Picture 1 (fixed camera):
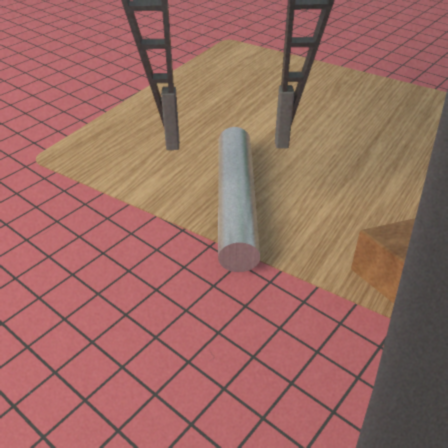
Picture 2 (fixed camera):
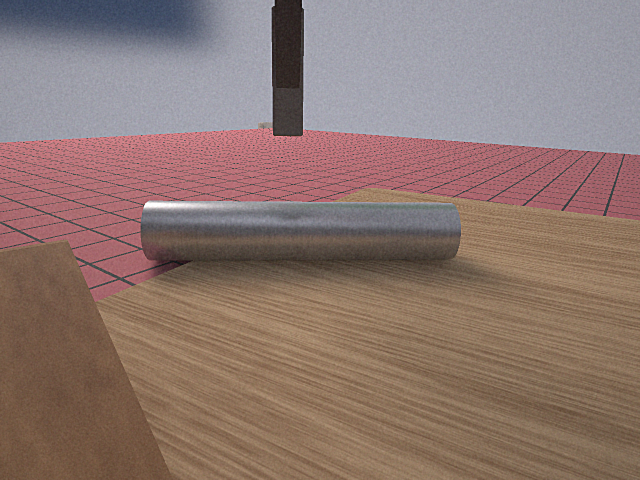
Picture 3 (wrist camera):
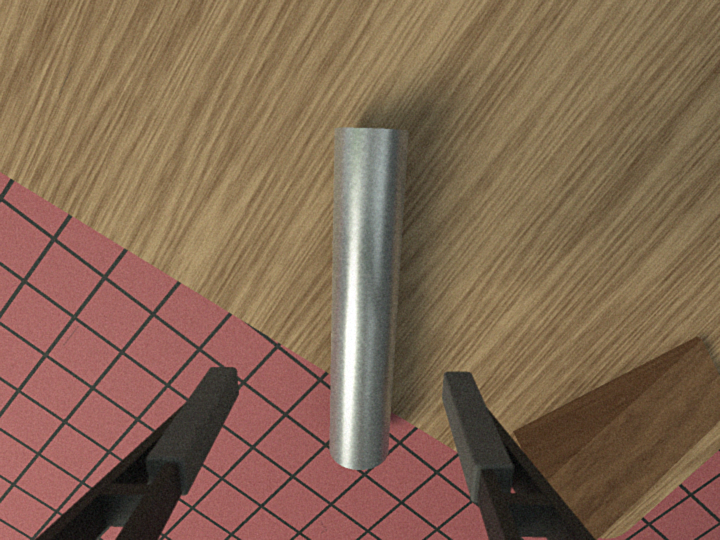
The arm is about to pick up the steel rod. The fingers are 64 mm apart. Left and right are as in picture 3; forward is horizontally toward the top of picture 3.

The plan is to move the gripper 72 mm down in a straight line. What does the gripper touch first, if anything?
The table
